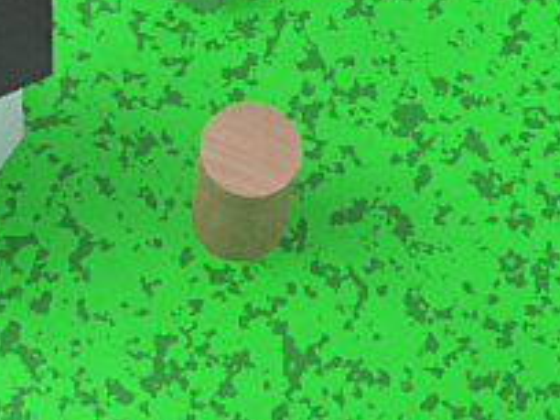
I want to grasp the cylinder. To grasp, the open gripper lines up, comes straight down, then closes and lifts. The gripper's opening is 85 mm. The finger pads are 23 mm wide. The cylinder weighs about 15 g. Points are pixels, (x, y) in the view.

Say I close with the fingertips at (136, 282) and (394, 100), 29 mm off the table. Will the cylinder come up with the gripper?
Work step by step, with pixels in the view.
Way in: clear.
The fingers overlap it by 18 mm from their tips.
Width at the pads: 25 mm
Once gripped, the pads press on it head-on.
Weight: about 15 g
Center of mass: (244, 184), 5 mm horizontally from the middle of where it's gripped
The pads can hold that.
Answer: Yes
